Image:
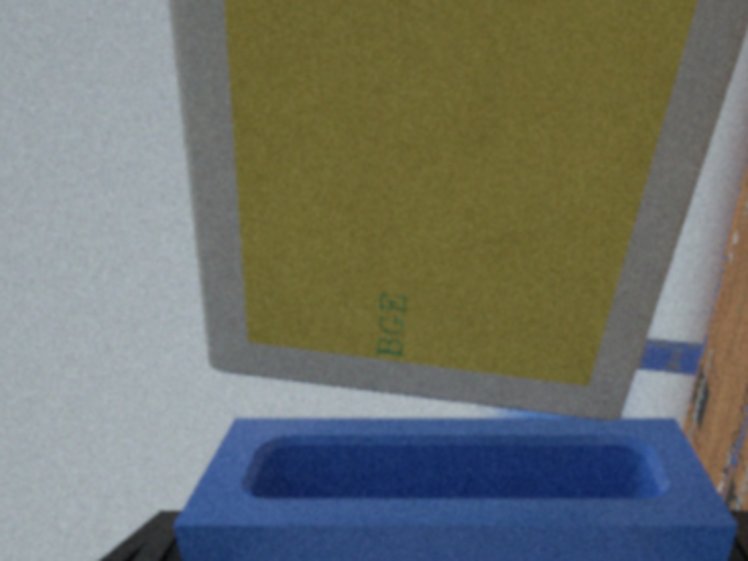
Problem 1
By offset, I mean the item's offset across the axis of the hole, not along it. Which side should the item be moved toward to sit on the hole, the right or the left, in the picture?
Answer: right

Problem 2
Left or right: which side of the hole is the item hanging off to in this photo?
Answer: left

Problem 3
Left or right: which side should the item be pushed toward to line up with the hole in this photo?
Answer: right

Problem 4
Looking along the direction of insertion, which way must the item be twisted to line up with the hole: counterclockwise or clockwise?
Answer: counterclockwise

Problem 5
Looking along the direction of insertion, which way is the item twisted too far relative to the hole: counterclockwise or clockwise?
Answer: clockwise

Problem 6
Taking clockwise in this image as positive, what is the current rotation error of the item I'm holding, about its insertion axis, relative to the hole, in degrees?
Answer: +1.9°

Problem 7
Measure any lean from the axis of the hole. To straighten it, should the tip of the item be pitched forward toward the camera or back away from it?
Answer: The tip should be pitched forward toward the camera.

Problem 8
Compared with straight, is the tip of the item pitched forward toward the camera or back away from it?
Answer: The tip is pitched back away from the camera.

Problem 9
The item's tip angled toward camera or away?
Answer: away

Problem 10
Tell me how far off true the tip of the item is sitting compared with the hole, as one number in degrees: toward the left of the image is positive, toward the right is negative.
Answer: 6.9°

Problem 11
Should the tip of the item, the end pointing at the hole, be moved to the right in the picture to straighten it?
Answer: Yes
